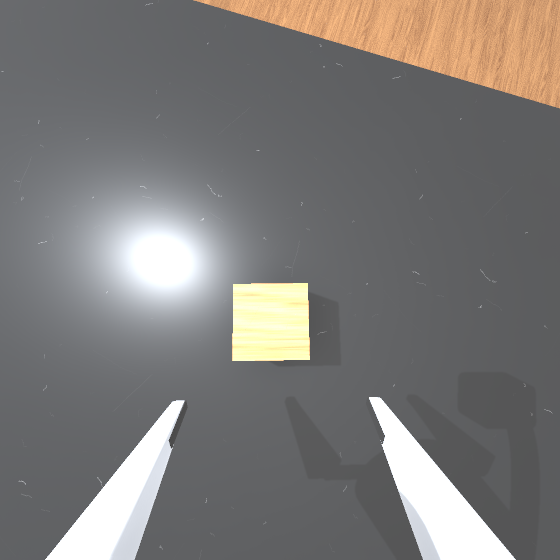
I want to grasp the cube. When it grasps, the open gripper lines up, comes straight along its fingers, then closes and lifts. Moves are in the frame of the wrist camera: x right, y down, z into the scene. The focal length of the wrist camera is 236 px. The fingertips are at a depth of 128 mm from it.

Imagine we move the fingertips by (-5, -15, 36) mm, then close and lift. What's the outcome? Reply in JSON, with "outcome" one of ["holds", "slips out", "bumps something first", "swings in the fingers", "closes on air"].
{"outcome": "closes on air"}

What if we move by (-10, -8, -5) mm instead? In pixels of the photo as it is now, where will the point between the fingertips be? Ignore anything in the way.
(257, 390)

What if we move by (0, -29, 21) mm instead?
(277, 339)
